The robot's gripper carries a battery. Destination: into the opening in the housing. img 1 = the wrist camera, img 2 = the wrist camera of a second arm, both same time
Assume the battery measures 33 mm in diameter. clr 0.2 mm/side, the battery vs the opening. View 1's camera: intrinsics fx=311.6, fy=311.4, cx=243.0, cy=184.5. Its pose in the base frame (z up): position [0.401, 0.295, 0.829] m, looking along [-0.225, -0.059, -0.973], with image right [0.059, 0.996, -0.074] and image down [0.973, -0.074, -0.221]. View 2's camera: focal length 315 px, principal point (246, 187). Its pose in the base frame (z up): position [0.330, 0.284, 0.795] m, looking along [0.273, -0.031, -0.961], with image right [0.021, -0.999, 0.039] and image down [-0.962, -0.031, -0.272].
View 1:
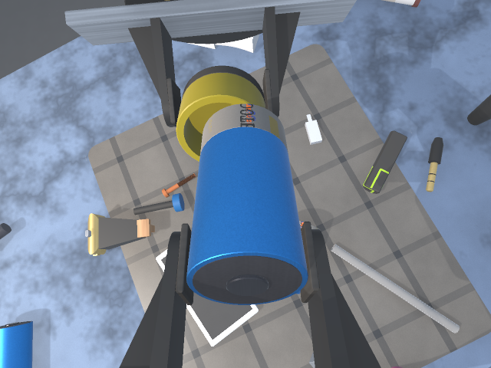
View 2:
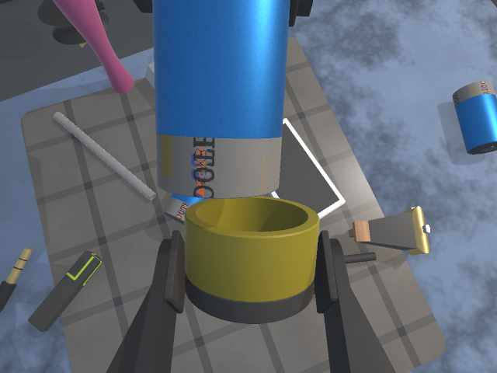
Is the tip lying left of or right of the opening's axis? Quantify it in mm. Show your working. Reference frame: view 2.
Tip at (219, 184), opening at (252, 211)
Gap along the axis ≈ 9.3 mm
Pushed straight in, it lands at (218, 216)
Its miss has a component of 33.2 px left
Scale that way ≈ 3.43 px/mm
Offset = 33.2 / 3.43 = 9.7 mm
=> left, 9.7 mm
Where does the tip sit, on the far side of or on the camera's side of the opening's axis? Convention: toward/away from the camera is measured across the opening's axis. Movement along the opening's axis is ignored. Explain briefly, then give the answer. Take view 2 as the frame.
View 2: tip at (219, 184), opening at (252, 211)
View 1: tip at (243, 138), opening at (222, 135)
Let g be the gap along the axis, d the offset away from view 2's camera, and s the offset to the right in view 2
s ≈ -9.7 mm
In view 2 it looks 7.2 mm out along the axis: 0.96 g + 0.3 d + 0.02 s = 7.2
In view 1 it looks 0.6 mm out along the axis: 0.63 g + 0.76 d + 0.14 s = 0.6
Solving: g = 9.3 mm, d = -5.1 mm
=> camera's side
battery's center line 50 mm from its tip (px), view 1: (246, 247)
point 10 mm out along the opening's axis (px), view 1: (221, 150)
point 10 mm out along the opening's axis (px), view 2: (253, 179)
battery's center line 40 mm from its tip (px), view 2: (221, 26)
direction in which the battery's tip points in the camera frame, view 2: [-0.04, 0.97, 0.22]
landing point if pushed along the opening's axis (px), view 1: (243, 124)
